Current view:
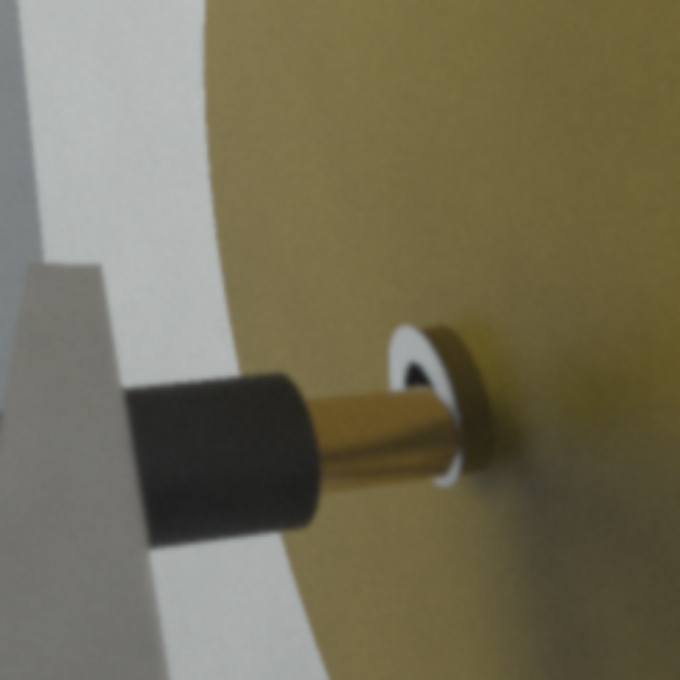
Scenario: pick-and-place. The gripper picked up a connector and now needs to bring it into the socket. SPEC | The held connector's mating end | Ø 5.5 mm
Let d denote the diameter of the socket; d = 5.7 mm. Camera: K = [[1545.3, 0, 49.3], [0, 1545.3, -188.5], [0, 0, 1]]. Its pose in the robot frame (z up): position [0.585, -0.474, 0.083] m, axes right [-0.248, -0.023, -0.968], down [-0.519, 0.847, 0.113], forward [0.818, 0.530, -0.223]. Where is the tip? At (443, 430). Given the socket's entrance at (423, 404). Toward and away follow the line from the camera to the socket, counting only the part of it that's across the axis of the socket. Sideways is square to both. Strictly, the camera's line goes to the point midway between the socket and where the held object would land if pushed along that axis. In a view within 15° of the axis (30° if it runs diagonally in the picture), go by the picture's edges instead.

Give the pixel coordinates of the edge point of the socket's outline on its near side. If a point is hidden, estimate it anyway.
(439, 400)

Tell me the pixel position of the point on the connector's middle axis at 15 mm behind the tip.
(228, 456)

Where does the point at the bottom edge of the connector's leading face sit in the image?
(450, 462)

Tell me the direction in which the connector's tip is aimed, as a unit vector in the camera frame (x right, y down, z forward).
[0.96, 0.01, 0.30]

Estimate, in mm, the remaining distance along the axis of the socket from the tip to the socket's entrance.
1.6 mm

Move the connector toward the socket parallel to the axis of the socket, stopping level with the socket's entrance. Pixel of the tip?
(465, 425)

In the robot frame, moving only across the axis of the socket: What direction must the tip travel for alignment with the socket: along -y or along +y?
+y

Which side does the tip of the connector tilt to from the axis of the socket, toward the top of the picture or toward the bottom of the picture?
Down

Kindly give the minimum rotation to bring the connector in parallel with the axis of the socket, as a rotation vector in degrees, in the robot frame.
[-8, 0, 0]

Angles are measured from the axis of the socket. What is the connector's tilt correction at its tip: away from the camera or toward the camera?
The tip needs 7° toward the camera.

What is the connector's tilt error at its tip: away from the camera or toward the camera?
The tip is off by 7° away from the camera.

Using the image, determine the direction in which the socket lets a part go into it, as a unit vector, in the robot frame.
[0.00, 0.00, -1.00]

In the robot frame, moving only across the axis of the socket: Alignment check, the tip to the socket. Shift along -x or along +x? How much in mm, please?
4.7 mm +x

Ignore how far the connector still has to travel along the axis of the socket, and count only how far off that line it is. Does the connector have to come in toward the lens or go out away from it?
out

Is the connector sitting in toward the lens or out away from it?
in

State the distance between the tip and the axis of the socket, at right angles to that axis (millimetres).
6.1
